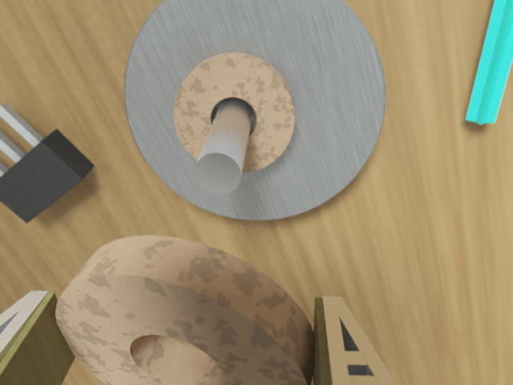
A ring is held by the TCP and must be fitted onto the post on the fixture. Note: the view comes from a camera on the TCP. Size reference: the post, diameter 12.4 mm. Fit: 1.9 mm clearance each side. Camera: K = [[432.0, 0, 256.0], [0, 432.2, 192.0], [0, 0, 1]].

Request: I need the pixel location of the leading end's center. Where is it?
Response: (195, 324)
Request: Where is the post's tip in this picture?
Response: (217, 174)
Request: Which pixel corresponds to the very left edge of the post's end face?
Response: (194, 168)
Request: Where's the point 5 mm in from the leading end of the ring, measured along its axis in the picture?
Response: (184, 350)
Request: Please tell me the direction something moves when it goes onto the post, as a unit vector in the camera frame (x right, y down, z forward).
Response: [0.06, -0.50, 0.86]
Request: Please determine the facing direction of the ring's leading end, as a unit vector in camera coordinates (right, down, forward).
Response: [0.26, -0.60, 0.75]
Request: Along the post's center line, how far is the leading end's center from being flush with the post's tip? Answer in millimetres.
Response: 48.3 mm
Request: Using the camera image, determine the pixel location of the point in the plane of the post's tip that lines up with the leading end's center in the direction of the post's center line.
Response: (228, 186)
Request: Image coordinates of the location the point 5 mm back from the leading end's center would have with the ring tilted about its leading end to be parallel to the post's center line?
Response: (189, 348)
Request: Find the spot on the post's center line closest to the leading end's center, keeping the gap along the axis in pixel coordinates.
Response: (178, 308)
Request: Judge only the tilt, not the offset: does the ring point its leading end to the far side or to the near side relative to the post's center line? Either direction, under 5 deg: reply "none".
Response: Near side
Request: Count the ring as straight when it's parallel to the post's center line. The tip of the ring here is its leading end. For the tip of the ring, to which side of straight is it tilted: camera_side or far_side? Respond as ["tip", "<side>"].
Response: ["tip", "camera_side"]
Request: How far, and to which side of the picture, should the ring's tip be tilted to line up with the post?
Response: 9° to the left
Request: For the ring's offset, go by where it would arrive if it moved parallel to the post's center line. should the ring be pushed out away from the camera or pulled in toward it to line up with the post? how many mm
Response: pulled in toward the camera, 2.8 mm
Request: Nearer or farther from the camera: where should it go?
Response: nearer
